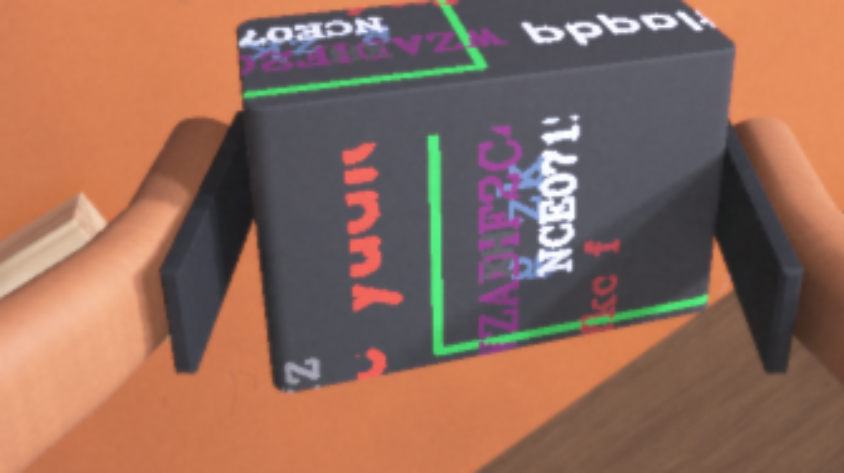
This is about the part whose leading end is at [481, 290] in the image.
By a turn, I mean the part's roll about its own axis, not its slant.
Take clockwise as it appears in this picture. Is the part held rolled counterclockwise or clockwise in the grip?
Counterclockwise
